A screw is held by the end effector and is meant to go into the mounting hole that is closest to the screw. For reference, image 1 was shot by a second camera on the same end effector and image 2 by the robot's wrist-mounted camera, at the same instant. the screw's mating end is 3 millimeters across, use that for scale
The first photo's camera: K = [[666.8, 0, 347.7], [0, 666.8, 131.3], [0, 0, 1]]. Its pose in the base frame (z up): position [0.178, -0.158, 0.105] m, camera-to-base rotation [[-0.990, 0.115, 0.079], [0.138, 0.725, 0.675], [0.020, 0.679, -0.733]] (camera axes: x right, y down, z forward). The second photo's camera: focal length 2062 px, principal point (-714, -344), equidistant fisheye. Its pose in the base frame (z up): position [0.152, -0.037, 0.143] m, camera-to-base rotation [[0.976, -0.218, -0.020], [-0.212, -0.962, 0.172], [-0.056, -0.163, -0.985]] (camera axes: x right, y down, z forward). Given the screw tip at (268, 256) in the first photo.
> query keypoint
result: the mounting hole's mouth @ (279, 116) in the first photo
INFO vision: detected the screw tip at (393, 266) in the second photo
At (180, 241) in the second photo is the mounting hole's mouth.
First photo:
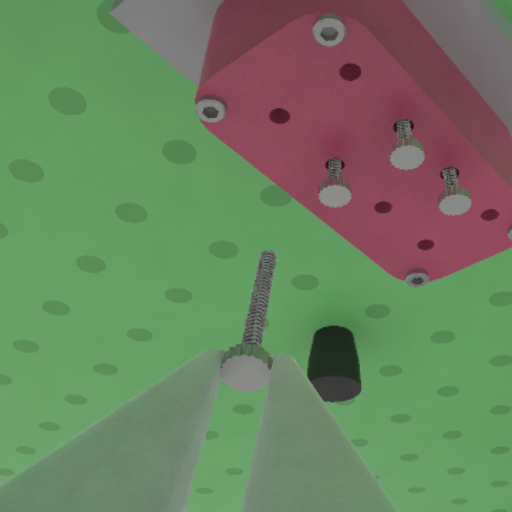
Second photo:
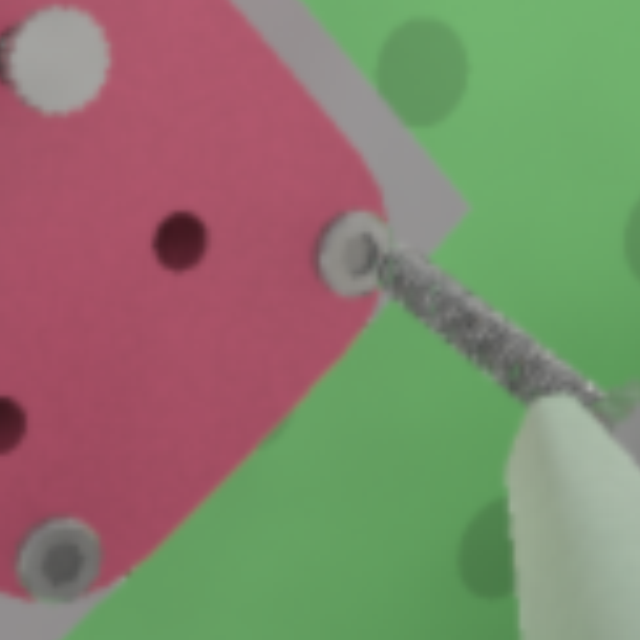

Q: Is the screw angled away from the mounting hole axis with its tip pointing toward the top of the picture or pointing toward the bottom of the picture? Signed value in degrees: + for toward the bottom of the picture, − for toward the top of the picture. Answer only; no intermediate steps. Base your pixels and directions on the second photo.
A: -14

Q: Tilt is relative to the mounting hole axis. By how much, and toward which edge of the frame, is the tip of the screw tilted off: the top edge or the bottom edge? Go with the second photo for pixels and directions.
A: 14° toward the top edge

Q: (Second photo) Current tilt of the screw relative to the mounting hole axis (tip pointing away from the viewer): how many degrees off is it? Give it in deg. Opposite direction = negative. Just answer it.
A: -8

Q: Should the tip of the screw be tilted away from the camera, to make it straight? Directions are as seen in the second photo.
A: Yes

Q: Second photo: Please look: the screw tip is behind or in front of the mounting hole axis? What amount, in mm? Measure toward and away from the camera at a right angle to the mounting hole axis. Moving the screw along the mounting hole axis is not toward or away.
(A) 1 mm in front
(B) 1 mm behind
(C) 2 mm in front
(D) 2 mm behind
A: A

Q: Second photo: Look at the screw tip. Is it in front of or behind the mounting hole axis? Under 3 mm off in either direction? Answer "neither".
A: neither
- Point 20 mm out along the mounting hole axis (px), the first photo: (273, 186)
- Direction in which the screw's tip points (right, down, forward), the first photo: [0.01, -0.46, 0.89]
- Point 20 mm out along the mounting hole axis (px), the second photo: (292, 273)
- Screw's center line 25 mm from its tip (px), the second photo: (633, 454)
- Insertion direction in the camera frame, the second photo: [0.06, 0.16, 0.98]
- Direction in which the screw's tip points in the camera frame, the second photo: [0.00, -0.10, 0.99]
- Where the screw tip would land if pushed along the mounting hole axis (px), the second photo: (181, 212)
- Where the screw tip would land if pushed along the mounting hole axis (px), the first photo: (279, 123)
